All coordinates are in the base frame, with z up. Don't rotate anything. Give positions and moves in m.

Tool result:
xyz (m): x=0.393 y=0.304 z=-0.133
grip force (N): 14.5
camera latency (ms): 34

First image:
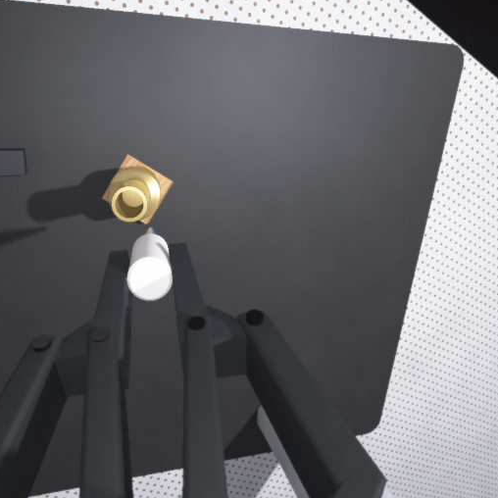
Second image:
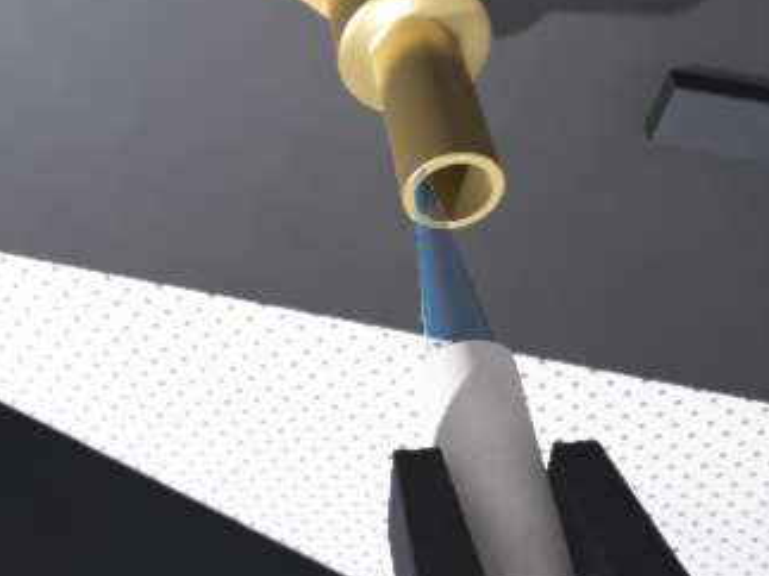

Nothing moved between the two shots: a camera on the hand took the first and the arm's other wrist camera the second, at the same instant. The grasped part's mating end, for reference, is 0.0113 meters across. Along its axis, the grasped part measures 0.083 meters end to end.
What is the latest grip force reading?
14.5 N
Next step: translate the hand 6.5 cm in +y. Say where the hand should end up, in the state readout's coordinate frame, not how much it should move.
x=0.393 y=0.369 z=-0.133
